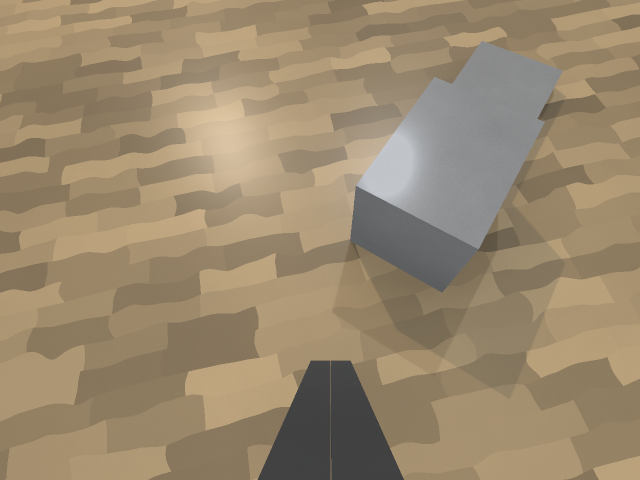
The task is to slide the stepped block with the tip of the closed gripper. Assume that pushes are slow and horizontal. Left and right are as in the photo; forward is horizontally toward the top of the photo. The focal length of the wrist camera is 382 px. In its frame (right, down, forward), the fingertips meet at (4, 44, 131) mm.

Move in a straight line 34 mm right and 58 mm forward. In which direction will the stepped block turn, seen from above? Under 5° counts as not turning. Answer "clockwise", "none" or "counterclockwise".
none
